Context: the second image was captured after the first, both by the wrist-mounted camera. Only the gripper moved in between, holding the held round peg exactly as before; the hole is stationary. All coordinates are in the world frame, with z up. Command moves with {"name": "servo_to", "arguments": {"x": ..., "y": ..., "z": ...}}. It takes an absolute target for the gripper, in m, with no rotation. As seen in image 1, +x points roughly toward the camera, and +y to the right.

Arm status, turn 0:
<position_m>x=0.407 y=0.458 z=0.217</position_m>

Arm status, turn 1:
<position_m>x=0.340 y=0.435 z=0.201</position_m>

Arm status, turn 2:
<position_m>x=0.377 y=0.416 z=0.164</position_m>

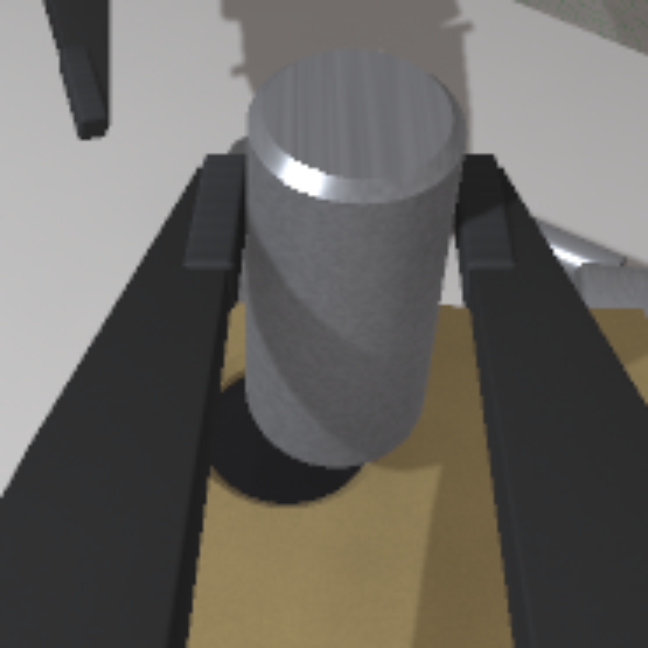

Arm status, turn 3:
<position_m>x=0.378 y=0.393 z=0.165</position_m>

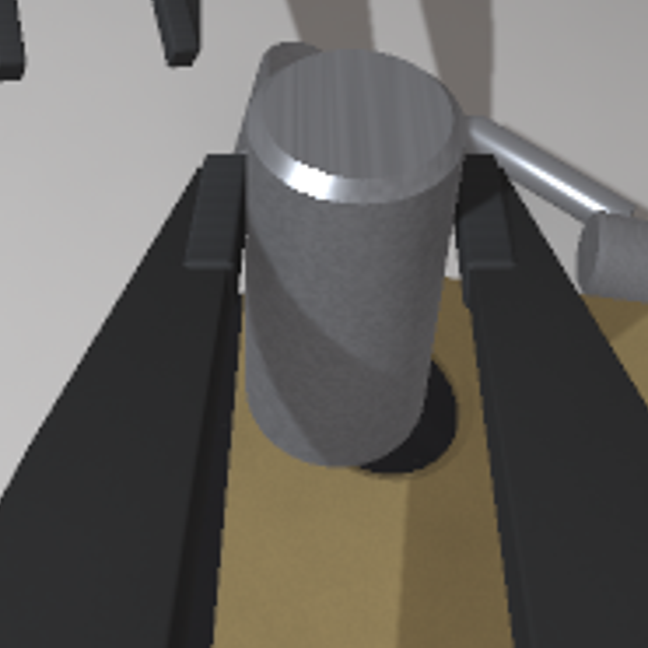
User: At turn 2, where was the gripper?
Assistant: x=0.377 y=0.416 z=0.164
